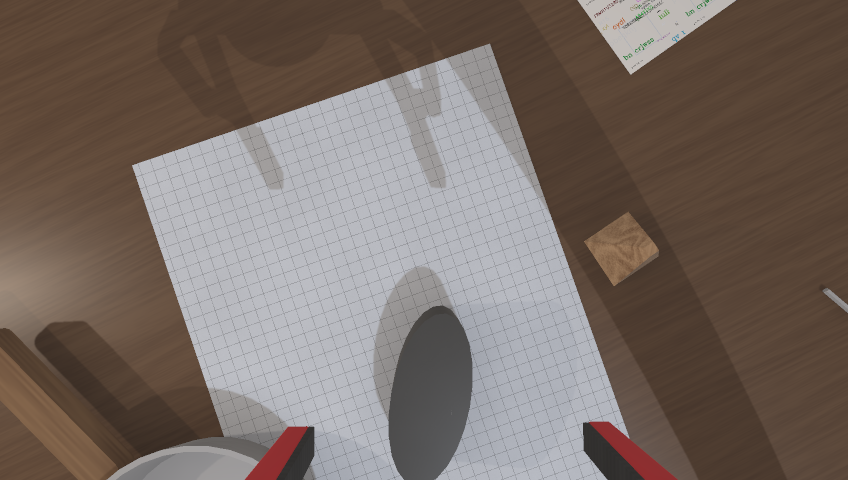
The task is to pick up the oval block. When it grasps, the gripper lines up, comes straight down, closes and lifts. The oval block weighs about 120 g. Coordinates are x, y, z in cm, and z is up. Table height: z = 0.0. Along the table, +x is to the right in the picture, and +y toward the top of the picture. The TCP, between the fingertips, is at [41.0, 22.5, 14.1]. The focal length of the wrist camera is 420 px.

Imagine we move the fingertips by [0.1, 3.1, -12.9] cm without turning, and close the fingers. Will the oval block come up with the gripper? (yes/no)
no
